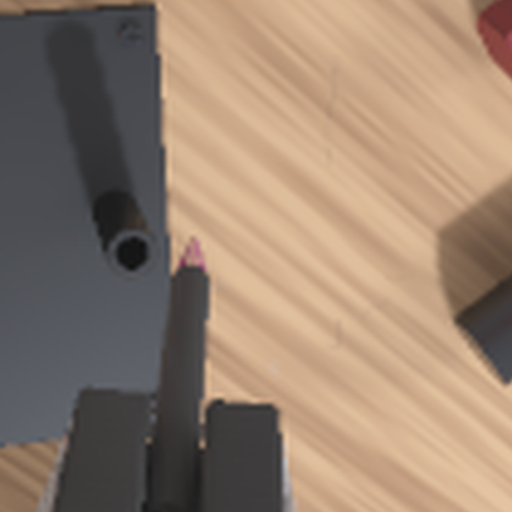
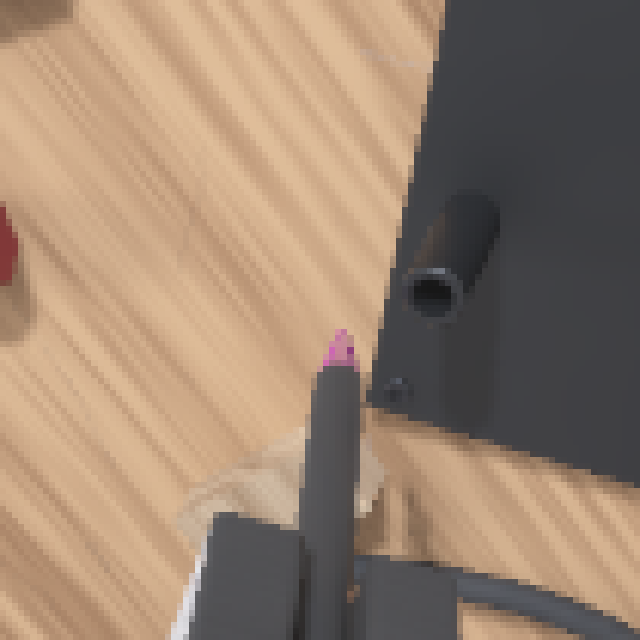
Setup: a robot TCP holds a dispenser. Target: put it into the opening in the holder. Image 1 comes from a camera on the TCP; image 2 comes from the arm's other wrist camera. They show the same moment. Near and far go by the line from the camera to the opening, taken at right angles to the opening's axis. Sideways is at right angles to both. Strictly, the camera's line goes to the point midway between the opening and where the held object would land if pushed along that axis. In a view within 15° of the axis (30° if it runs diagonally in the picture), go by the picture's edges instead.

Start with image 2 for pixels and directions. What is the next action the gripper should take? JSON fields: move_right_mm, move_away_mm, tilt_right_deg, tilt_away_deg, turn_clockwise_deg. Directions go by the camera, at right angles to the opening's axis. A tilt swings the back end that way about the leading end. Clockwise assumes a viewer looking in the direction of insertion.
{"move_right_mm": 9.0, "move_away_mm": -6.8, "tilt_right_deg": -11, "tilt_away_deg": 10, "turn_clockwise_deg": 0}
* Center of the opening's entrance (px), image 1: (132, 253)
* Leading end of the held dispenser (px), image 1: (194, 238)
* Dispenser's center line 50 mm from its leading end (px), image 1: (180, 391)
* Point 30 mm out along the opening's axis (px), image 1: (156, 311)
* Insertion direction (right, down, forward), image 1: [-0.18, -0.33, 0.93]
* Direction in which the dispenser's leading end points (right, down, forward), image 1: [0.04, -0.46, 0.89]
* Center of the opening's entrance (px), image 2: (432, 298)
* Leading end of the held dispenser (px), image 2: (343, 331)
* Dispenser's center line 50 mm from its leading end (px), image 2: (326, 518)
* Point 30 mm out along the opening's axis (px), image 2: (378, 407)
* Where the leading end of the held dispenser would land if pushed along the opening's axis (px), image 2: (359, 304)
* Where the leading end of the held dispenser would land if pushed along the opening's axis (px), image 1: (186, 225)
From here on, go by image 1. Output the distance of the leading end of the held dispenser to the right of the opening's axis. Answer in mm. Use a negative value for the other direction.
11.3
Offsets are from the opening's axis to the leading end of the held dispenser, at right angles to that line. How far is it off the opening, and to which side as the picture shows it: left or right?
11.3 mm to the right
